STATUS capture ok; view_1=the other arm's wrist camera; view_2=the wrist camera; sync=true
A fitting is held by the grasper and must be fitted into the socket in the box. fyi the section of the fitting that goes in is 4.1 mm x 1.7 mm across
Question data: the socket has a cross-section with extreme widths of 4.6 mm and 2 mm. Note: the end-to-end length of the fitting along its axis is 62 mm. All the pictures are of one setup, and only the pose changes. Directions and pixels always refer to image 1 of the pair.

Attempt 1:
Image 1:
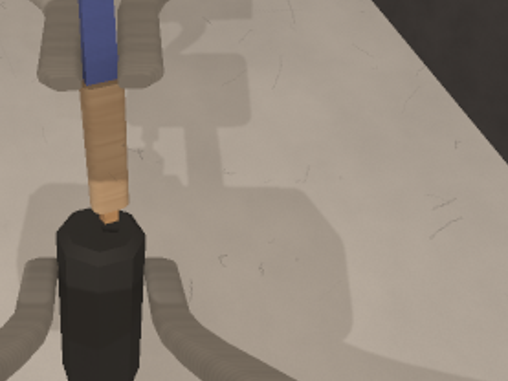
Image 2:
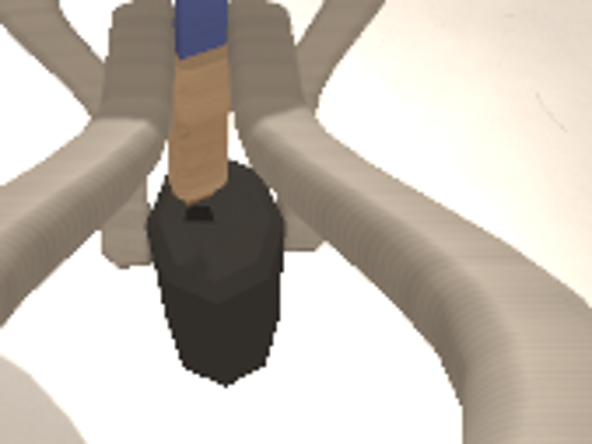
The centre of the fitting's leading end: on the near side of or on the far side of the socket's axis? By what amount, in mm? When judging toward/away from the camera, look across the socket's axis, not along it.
1.3 mm to the near side
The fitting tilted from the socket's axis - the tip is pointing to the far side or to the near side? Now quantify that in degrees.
7° to the far side
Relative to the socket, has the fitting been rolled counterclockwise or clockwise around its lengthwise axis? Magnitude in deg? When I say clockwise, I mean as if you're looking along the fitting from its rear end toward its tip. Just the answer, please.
21° counterclockwise
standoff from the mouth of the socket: 3.7 mm

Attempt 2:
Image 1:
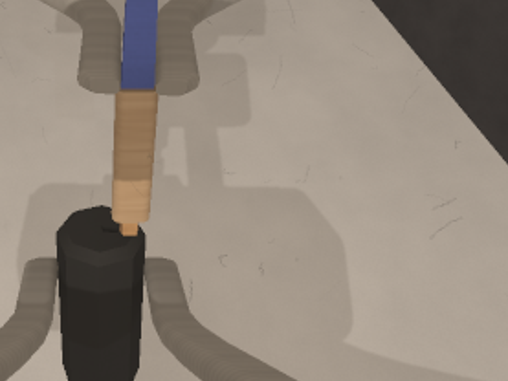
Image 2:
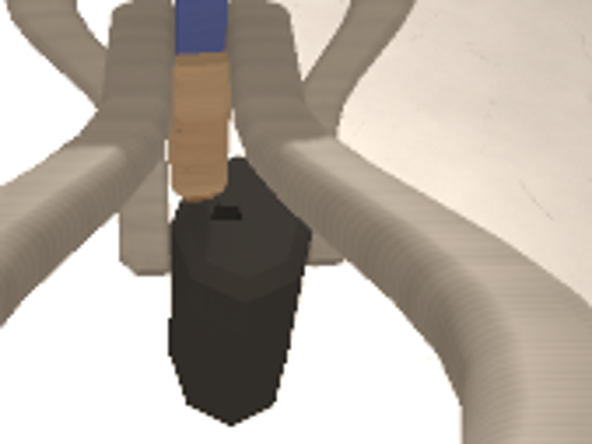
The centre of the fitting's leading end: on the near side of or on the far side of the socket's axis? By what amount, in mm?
2.0 mm to the near side
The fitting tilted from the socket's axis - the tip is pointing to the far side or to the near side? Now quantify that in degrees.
0°
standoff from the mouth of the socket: 0.8 mm

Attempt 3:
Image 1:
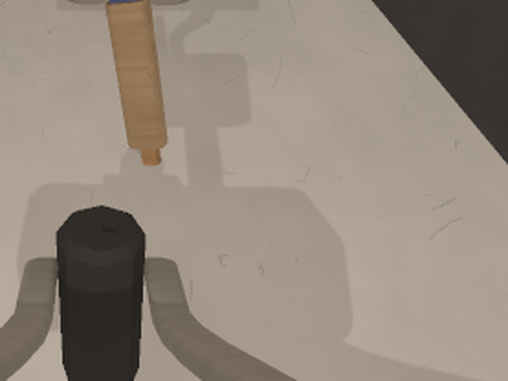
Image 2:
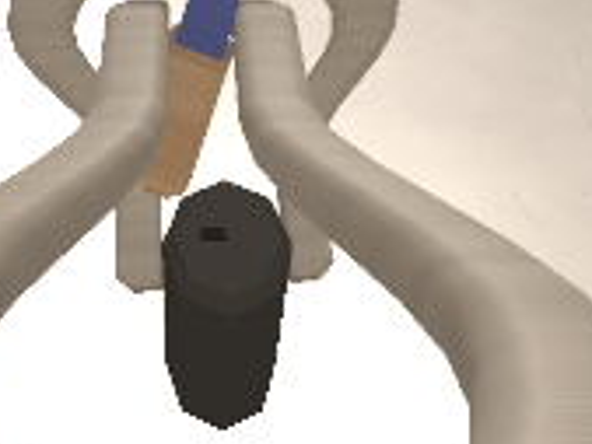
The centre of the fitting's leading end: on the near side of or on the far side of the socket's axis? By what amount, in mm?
2.0 mm to the far side
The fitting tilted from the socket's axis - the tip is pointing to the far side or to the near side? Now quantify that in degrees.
0°
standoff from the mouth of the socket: 16.2 mm

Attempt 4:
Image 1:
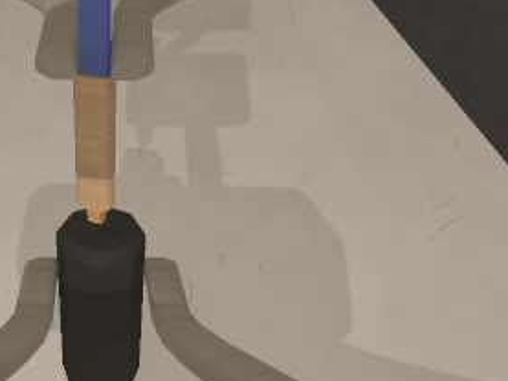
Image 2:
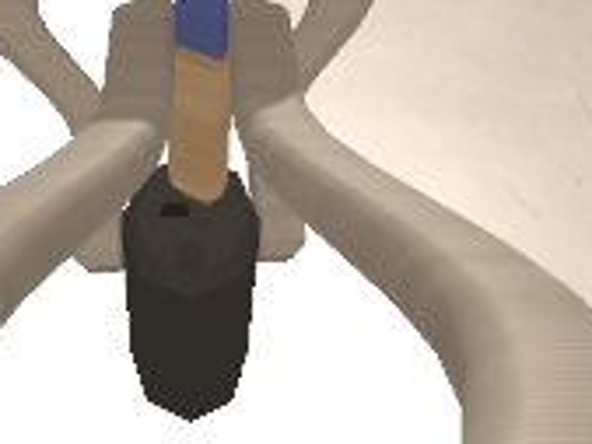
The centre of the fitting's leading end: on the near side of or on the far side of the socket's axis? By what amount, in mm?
0.6 mm to the near side
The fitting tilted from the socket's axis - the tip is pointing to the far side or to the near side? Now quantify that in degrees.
0°
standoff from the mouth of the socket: 2.9 mm

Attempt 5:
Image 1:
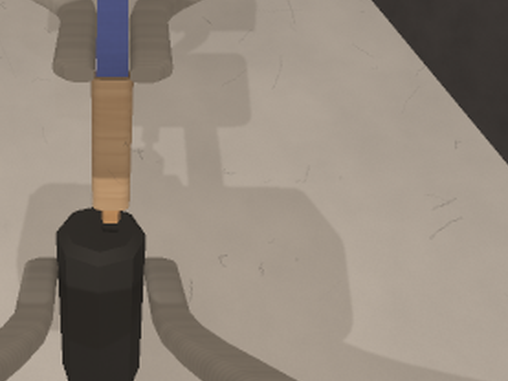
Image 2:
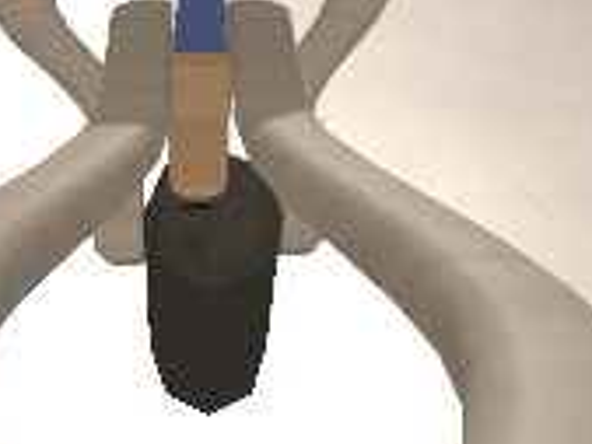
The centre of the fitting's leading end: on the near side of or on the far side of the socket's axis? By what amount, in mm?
0.0 mm
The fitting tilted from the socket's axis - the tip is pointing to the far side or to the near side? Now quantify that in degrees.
0°
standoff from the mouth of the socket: 2.2 mm

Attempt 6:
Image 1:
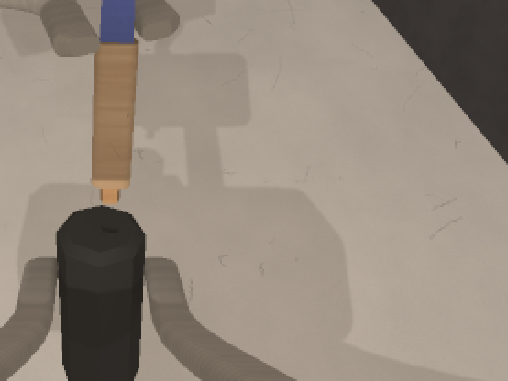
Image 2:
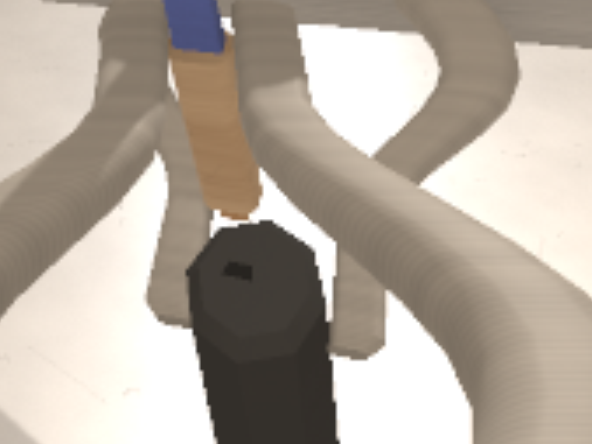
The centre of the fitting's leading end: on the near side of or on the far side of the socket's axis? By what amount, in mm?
2.3 mm to the near side
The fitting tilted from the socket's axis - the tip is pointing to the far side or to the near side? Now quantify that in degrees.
3° to the near side
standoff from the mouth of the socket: 9.0 mm
